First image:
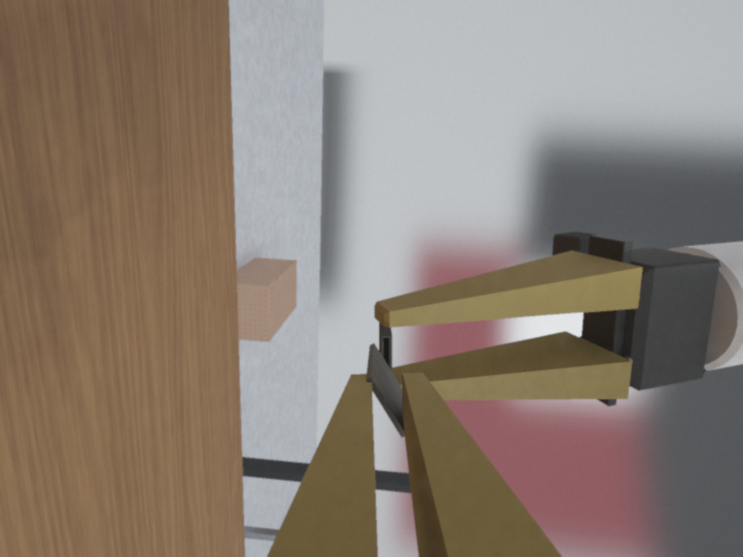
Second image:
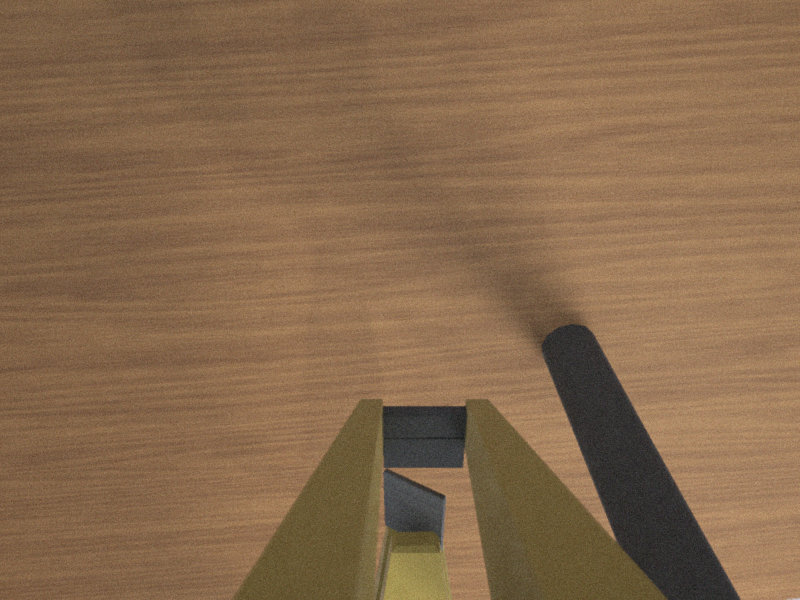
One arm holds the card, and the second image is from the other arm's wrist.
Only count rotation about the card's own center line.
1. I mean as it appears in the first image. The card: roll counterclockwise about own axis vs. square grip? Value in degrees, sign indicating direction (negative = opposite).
29
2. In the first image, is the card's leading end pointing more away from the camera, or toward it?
away
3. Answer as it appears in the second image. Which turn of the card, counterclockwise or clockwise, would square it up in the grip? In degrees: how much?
29° counterclockwise
